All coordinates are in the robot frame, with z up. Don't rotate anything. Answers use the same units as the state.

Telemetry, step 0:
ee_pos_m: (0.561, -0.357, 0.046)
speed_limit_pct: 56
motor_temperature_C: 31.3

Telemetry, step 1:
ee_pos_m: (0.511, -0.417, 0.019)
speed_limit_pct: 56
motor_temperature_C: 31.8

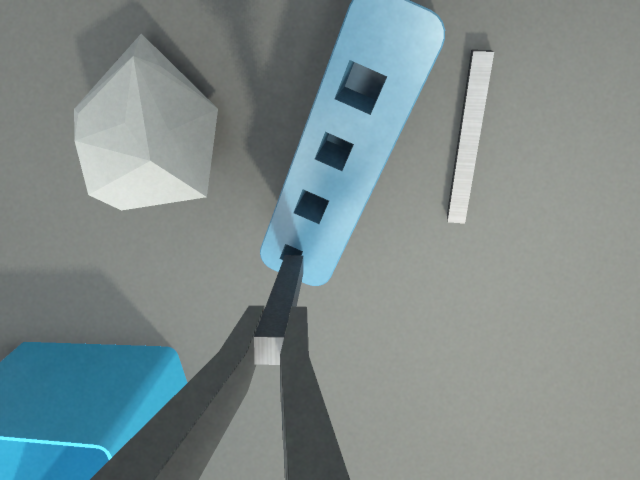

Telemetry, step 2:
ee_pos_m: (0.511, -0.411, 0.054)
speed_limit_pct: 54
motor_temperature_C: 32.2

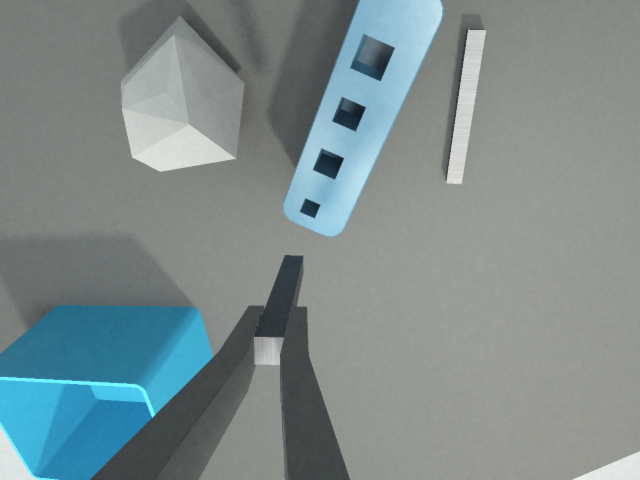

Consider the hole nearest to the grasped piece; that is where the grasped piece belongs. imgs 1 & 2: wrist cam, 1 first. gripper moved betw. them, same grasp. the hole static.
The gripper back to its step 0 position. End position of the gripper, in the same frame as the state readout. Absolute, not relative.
(0.561, -0.357, 0.046)
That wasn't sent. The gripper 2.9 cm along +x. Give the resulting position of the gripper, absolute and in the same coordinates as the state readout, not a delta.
(0.540, -0.411, 0.054)
